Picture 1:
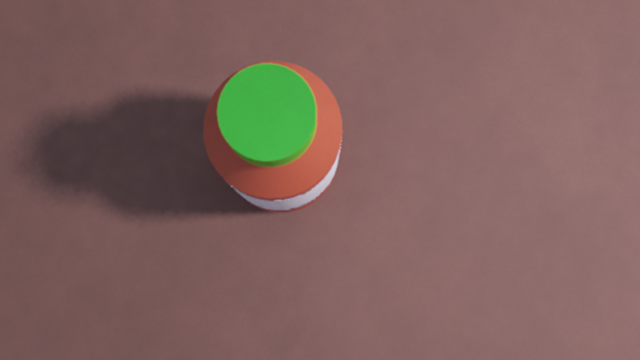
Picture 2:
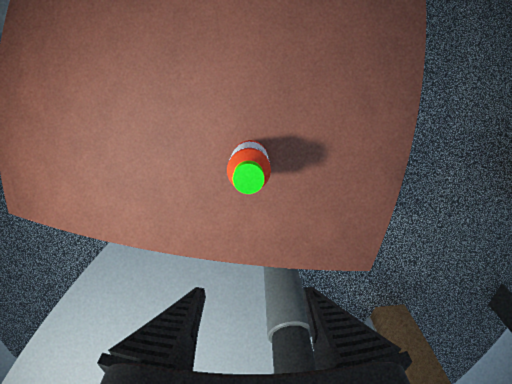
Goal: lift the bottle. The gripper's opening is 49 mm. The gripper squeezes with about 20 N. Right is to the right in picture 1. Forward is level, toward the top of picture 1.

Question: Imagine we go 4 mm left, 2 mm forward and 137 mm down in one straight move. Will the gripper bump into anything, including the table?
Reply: No
